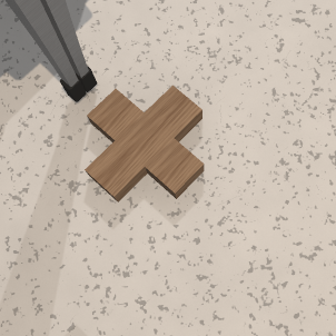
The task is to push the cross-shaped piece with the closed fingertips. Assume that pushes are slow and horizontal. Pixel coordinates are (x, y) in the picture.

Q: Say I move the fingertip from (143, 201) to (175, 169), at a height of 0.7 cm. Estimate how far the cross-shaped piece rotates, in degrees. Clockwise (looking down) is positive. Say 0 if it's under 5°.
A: -25
